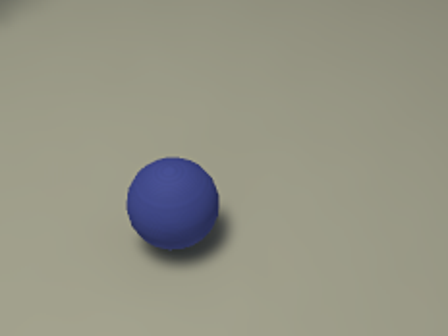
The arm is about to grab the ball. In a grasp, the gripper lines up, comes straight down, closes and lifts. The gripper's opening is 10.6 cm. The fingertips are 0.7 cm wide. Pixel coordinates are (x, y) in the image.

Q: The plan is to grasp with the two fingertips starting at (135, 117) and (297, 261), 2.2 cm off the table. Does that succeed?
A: No.
